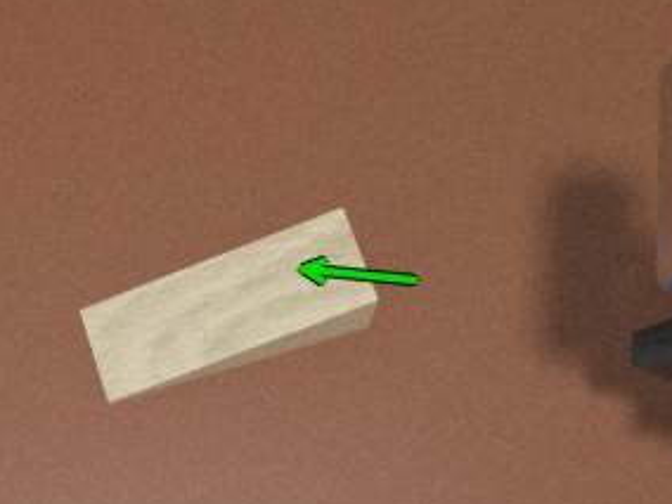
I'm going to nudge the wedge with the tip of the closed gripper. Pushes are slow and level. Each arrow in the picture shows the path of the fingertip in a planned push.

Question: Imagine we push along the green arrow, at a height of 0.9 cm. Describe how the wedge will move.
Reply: It slides, and turns counterclockwise by about 10° (seen from above).

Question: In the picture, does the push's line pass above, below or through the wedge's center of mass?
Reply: Above it

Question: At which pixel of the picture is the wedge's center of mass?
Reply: [260, 300]

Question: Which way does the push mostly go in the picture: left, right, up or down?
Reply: left

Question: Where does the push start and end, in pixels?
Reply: From [414, 280] to [303, 269]
